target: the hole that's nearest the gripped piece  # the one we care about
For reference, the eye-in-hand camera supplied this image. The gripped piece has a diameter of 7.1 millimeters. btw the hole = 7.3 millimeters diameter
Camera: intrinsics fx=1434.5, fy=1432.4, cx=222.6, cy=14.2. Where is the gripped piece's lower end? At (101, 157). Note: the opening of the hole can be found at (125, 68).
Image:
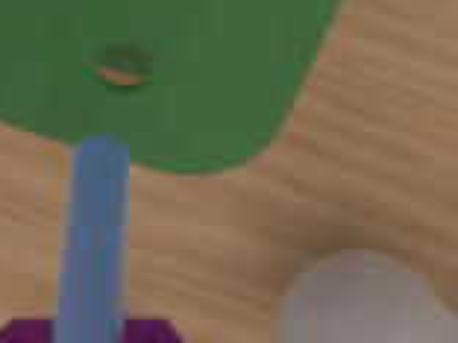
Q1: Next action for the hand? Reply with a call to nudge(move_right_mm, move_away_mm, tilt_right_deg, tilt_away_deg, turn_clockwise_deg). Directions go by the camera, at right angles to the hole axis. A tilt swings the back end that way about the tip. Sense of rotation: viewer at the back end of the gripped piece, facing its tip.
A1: nudge(1.7, -7.6, -1, 0, 0)
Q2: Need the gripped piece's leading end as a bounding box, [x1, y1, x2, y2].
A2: [72, 134, 129, 180]
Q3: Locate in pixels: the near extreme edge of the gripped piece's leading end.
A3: (103, 134)
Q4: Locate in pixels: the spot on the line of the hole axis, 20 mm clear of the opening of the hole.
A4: (114, 163)
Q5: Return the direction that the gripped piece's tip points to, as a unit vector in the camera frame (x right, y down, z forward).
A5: [-0.02, -0.51, 0.86]
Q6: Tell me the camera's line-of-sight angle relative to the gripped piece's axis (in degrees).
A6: 36.5°
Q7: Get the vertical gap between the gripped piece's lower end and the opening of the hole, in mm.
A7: 9.0 mm
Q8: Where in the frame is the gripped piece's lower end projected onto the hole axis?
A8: (120, 108)
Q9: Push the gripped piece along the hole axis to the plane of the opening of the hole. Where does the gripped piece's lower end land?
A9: (106, 116)
